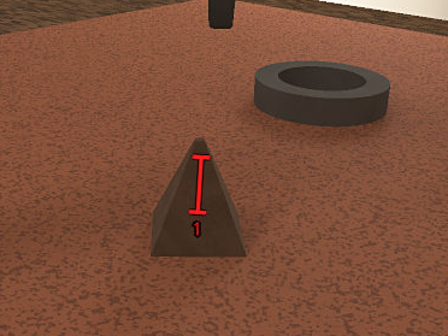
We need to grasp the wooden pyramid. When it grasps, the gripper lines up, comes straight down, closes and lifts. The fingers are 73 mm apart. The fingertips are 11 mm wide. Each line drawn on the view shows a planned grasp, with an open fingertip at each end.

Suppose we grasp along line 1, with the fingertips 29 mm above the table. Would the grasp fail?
No.
